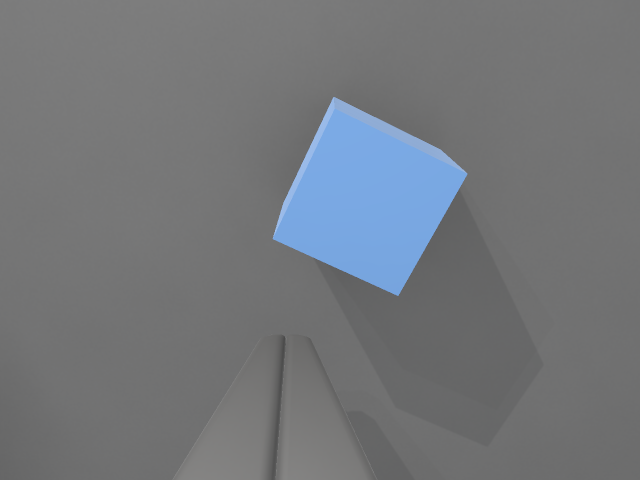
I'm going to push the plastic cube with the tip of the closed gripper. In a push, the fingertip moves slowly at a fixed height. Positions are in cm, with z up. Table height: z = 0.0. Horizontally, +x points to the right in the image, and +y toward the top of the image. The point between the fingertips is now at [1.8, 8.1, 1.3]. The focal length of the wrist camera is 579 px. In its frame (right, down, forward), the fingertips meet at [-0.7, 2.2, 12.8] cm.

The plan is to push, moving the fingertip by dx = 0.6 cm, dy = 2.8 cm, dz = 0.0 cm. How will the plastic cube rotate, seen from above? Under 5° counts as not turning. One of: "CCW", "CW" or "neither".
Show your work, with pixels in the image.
The push goes from [286, 341] to [314, 221].
In the image, it goes mostly up.
The center of mass is at [363, 190].
The push's line passes left of the center of mass.
Pushing up, left of the center of mass, turns it clockwise.
Answer: CW

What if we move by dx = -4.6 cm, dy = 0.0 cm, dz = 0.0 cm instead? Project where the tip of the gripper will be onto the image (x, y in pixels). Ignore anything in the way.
[78, 340]

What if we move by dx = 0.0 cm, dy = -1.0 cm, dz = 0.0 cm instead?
[286, 380]

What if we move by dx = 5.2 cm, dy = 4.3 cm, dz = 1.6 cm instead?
[583, 159]
